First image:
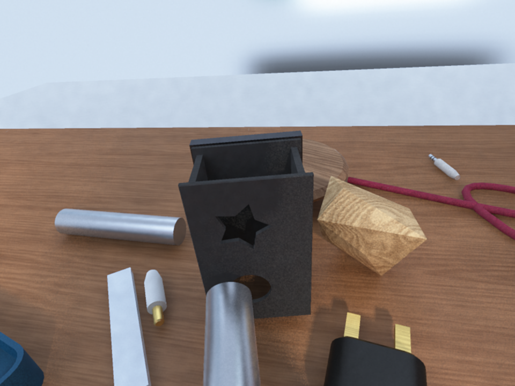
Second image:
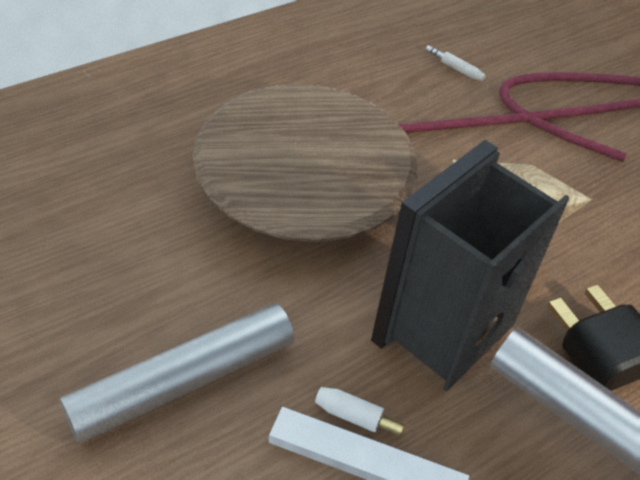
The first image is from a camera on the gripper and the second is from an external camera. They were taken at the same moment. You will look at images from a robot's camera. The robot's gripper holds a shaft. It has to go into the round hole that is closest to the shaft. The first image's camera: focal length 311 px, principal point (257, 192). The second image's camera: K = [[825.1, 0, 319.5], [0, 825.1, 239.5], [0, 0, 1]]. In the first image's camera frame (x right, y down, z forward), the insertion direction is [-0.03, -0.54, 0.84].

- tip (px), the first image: (228, 296)
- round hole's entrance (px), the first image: (250, 289)
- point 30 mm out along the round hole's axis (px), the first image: (250, 348)
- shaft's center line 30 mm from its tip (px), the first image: (231, 366)
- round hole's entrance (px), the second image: (489, 331)
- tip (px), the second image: (503, 346)
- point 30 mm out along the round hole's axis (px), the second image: (547, 375)
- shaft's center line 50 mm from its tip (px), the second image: (611, 423)
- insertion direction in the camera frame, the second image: [-0.72, -0.55, 0.41]
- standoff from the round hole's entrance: 11.0 mm
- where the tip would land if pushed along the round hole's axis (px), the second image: (482, 330)
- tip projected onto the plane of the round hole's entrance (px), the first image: (230, 277)
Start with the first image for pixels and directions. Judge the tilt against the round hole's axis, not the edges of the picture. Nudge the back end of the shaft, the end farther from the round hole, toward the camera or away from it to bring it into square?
Toward the camera
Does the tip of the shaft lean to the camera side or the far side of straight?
It leans to the camera side, by 3°.
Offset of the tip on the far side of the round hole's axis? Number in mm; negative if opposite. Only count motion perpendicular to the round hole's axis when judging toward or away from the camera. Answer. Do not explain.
-8.1
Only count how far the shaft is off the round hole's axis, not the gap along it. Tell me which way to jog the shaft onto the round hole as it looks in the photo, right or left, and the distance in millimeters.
Right, 9.9 millimeters
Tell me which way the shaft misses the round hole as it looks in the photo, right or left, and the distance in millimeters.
Left, 9.9 millimeters
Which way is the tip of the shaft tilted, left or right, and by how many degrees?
Left, 5 degrees
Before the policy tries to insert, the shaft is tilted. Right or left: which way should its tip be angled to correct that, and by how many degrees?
Right, 5 degrees
